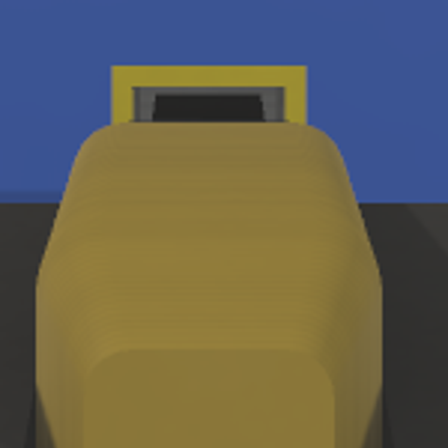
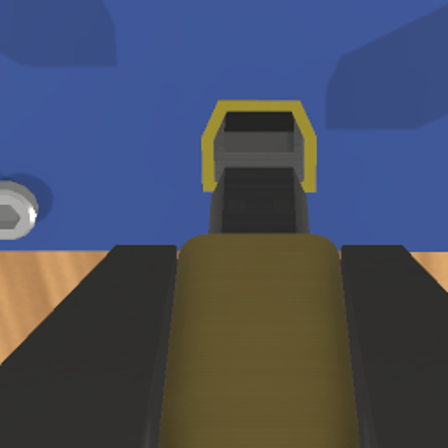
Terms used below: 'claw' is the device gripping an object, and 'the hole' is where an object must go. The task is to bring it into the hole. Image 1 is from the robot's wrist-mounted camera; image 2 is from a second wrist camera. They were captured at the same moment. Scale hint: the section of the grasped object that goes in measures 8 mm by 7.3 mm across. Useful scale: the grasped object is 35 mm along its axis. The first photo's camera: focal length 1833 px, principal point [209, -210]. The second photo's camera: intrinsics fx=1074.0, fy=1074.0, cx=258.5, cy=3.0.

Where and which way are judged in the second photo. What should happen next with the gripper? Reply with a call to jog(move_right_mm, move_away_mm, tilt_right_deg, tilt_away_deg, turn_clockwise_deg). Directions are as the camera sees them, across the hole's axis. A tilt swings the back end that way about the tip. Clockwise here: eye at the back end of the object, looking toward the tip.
jog(0.0, 0.0, 0, 0, 0)
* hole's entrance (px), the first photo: [208, 155]
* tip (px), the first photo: [209, 193]
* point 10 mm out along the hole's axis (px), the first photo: [209, 200]
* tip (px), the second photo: [258, 202]
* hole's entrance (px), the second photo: [259, 146]
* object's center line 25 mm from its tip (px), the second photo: [258, 435]
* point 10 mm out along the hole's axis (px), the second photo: [258, 212]
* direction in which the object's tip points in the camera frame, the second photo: [0.00, -0.41, 0.91]
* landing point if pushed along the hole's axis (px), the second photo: [259, 146]
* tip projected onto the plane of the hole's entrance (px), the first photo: [208, 155]
